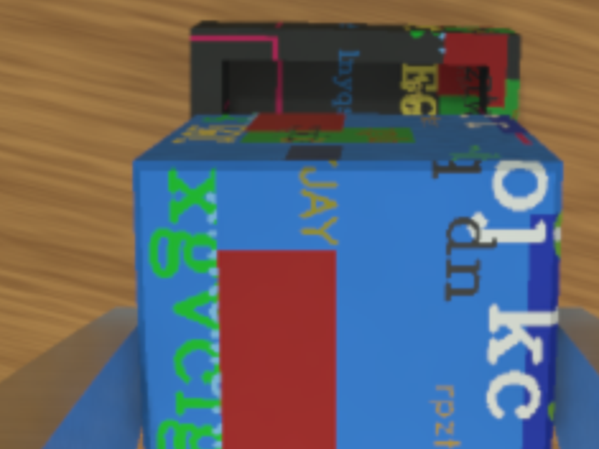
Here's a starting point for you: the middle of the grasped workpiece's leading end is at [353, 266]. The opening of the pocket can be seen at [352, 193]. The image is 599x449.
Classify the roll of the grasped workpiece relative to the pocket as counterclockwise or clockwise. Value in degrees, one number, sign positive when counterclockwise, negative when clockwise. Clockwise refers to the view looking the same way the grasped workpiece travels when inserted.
1
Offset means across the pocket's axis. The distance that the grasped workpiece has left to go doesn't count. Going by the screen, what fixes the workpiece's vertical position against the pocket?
Bring it higher
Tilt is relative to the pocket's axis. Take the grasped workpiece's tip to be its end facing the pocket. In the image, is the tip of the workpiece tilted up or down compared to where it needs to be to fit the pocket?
down
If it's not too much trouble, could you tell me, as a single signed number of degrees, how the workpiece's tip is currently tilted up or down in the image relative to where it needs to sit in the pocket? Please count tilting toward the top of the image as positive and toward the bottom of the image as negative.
-3°
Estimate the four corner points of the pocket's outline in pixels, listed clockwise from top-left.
[221, 59], [489, 65], [477, 321], [221, 316]
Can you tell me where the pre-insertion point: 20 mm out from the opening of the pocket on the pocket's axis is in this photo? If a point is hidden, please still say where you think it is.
[352, 219]
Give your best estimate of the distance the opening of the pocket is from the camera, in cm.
21.5 cm
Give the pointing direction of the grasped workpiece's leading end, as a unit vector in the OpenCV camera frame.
[0.02, -0.20, 0.98]
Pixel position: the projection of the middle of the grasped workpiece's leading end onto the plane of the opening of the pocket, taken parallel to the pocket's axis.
[352, 207]
